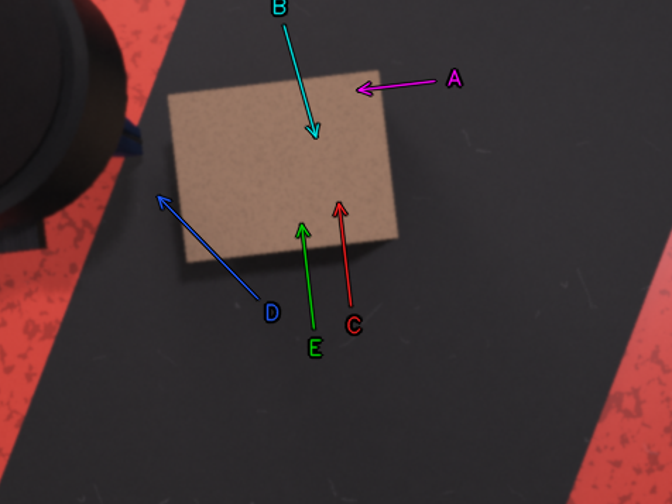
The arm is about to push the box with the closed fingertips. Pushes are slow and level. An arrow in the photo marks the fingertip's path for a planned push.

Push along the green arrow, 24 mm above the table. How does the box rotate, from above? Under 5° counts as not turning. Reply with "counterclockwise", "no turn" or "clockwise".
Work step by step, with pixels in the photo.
The push goes from (313, 328) to (301, 224).
In the photo, it goes mostly up.
The center of mass is at (295, 174).
The push's line passes through the center of mass.
Pushing up, through the center of mass, slides it with almost no turn.
Answer: no turn
